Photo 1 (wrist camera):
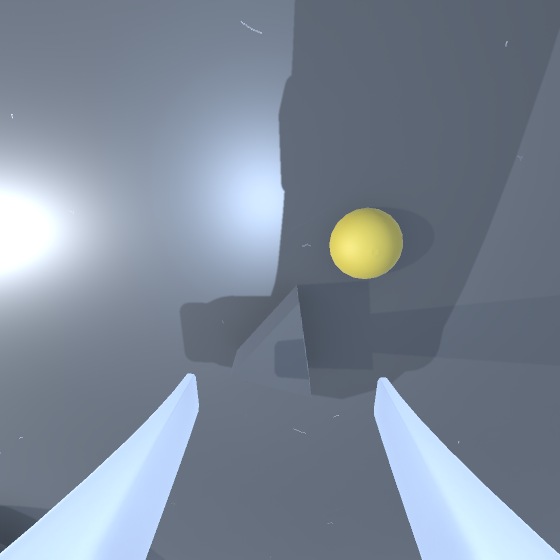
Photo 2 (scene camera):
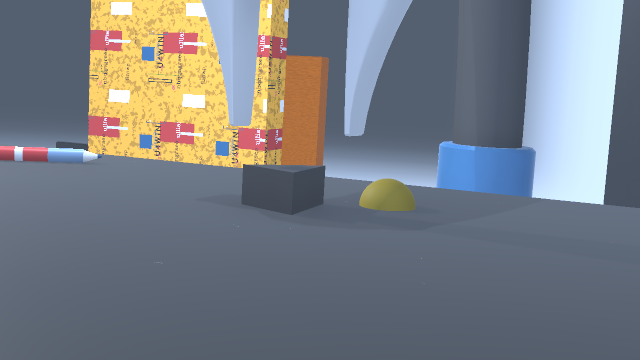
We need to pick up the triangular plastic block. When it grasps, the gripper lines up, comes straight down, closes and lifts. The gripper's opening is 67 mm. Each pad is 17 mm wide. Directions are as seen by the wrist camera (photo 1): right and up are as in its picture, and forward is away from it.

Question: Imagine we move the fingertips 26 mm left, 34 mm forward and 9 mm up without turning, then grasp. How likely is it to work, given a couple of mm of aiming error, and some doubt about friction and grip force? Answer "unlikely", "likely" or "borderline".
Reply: unlikely

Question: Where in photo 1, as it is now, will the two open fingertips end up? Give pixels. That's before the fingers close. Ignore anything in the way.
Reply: [164, 345] and [298, 348]

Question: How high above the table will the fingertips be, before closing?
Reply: 7 mm

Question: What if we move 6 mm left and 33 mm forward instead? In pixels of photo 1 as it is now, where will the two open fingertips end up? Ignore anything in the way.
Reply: [204, 365] and [340, 367]

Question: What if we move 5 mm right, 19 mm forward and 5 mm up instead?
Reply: [220, 363] and [371, 366]

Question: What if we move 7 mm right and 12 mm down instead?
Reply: [215, 421] and [394, 426]
